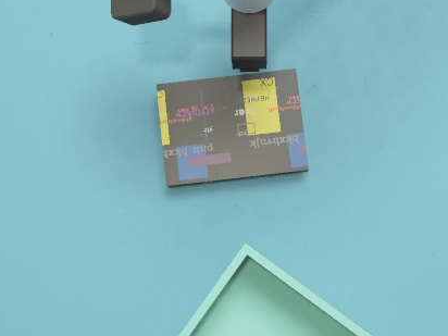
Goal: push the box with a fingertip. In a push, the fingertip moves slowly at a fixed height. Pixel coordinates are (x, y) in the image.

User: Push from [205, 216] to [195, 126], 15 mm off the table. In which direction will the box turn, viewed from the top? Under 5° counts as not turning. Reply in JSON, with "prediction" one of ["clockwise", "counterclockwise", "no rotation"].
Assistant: {"prediction": "clockwise"}
